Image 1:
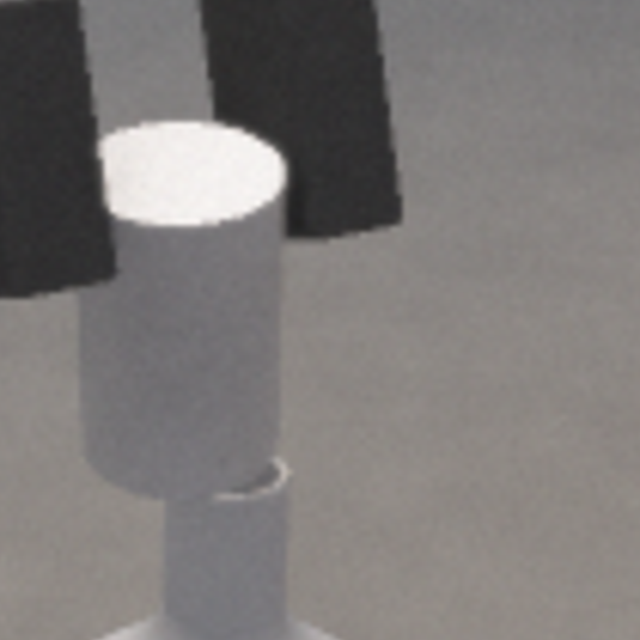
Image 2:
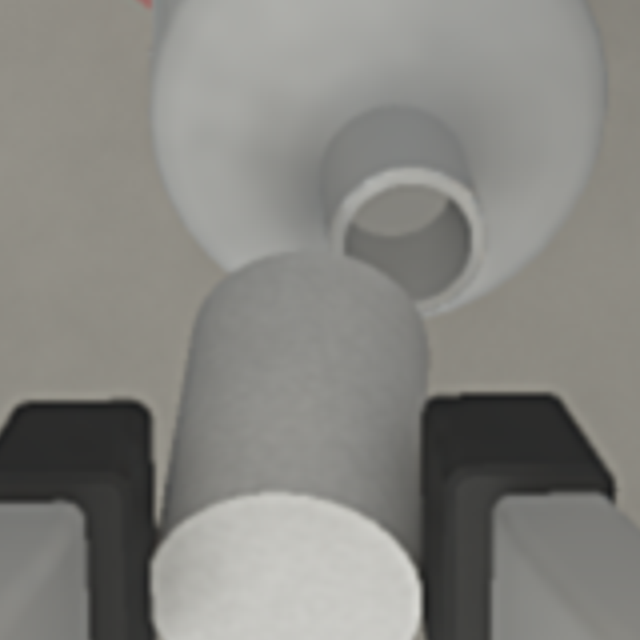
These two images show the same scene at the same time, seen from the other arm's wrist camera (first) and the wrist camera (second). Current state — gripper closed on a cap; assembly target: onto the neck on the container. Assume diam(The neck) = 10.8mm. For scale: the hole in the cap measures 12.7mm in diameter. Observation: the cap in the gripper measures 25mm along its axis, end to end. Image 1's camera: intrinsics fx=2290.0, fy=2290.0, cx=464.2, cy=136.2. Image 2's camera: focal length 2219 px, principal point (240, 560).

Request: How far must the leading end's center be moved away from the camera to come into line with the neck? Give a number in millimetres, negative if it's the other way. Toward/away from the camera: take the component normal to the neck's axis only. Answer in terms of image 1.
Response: 7.4
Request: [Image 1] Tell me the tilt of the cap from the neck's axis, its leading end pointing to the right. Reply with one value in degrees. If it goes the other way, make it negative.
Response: 1
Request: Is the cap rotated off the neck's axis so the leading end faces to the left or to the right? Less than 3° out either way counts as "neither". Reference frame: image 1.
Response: neither
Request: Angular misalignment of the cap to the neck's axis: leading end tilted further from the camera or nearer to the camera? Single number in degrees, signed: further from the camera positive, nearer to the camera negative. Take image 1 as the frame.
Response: 11
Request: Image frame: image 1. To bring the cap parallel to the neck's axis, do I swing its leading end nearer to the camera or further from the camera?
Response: nearer
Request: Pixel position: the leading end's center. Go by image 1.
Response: (180, 442)
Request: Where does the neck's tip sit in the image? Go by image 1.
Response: (227, 471)
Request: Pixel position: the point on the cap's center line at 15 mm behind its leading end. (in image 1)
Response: (180, 286)
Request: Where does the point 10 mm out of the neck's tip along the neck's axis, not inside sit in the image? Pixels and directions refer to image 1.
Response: (231, 363)
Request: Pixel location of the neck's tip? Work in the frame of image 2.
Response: (408, 244)
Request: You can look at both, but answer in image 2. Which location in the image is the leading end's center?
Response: (309, 349)
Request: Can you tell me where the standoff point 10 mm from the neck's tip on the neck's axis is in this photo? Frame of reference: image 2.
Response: (421, 306)
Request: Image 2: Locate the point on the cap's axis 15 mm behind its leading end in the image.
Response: (295, 490)
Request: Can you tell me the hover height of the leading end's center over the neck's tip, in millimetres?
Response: 6.1 mm
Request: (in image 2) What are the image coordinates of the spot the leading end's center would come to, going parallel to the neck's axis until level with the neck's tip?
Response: (305, 310)
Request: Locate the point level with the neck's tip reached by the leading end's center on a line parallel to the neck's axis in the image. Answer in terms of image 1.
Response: (178, 510)
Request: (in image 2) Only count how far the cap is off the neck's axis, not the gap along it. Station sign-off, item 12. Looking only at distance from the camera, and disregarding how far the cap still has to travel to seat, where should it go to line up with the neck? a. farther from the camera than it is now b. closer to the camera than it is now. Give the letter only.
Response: b
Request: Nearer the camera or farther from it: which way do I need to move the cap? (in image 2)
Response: Nearer the camera.
